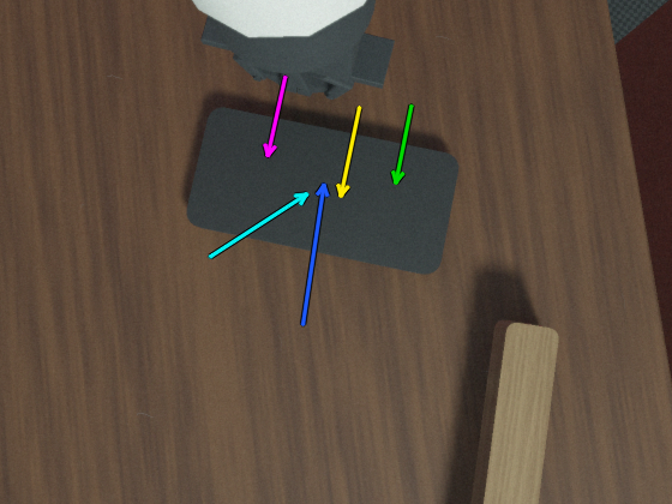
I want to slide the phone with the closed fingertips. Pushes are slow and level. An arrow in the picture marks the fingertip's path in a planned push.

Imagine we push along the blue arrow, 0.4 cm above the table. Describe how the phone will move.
It slides along with almost no turn.
